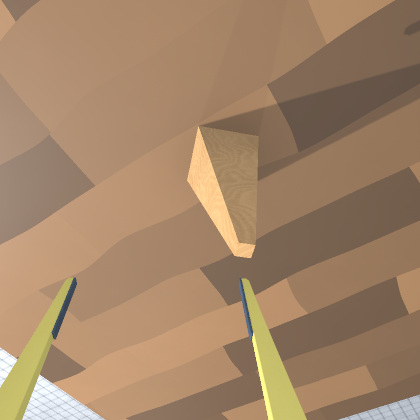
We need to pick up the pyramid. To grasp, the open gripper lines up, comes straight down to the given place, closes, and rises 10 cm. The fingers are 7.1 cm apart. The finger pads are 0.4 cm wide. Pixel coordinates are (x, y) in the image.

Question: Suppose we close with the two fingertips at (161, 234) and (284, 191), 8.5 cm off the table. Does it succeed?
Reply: No.
